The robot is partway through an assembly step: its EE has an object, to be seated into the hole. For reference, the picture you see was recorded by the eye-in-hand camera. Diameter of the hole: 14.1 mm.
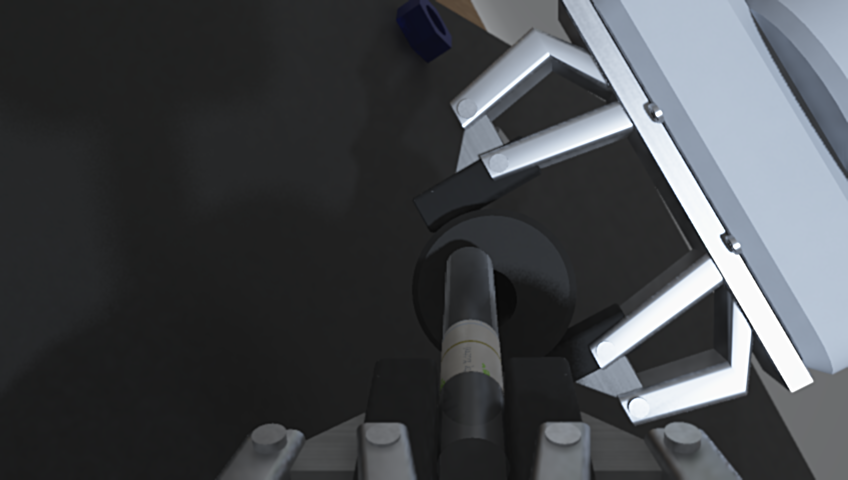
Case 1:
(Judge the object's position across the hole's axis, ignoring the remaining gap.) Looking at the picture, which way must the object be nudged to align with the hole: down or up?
Down

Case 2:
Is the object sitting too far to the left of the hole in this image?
Yes

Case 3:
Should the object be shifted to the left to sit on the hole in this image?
No

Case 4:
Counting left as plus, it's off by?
3.5 mm

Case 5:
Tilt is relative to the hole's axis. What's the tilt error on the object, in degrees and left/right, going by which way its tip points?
5° left

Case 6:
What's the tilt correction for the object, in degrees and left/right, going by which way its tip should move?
5° right

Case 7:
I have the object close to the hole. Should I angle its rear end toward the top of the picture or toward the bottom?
Top
